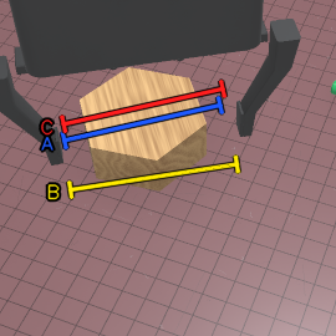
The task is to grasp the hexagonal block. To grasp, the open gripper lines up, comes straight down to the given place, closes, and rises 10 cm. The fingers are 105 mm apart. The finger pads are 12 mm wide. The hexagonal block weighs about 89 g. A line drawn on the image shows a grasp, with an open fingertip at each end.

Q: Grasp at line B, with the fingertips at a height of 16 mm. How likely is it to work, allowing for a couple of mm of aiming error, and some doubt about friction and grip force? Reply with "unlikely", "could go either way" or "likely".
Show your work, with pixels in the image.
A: Open fingertips: (70, 189) and (236, 164)
Way in: clear.
The fingers overlap it by 15 mm from their tips.
They meet a corner or a slope.
That's too steep for friction to hold.
Answer: unlikely
